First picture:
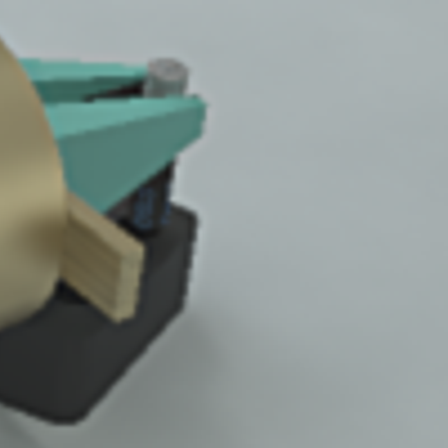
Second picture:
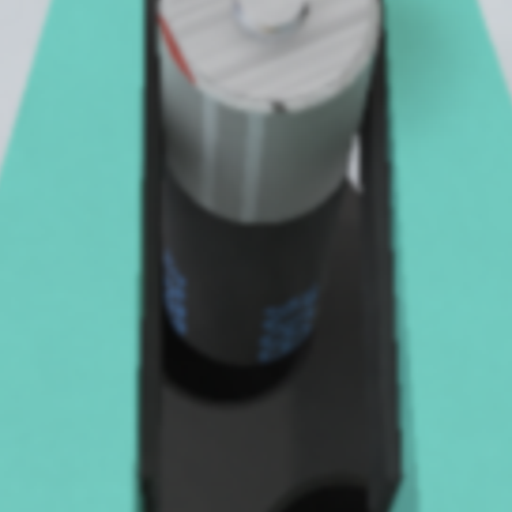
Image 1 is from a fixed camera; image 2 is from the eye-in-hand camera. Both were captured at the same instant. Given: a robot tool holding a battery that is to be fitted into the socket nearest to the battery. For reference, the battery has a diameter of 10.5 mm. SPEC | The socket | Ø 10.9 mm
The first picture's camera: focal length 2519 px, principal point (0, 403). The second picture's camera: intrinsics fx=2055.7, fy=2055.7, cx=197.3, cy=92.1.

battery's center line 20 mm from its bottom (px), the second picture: (253, 185)
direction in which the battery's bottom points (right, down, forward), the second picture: [-0.01, 0.39, 0.92]
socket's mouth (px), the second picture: (226, 322)
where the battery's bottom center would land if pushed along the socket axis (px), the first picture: (145, 226)

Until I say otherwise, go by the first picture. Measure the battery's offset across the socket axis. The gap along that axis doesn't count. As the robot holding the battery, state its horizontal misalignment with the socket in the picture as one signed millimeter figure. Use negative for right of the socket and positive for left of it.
-1.9 mm

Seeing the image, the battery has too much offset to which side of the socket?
The right
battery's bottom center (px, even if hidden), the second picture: (243, 290)
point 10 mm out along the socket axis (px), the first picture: (143, 192)
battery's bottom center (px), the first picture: (147, 218)
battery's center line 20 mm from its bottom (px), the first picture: (156, 151)
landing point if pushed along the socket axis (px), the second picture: (243, 301)
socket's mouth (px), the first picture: (138, 226)
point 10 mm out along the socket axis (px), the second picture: (228, 274)

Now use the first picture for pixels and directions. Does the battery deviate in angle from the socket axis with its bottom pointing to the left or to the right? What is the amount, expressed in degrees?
0°

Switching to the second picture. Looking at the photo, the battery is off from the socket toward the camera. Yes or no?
No

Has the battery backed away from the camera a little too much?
Yes
